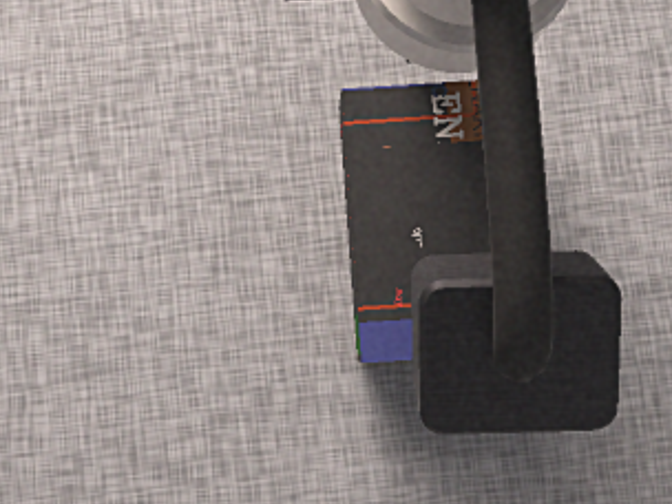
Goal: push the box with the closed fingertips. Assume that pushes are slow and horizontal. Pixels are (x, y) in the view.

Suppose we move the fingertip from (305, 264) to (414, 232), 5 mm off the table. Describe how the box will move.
It slides along with almost no turn.
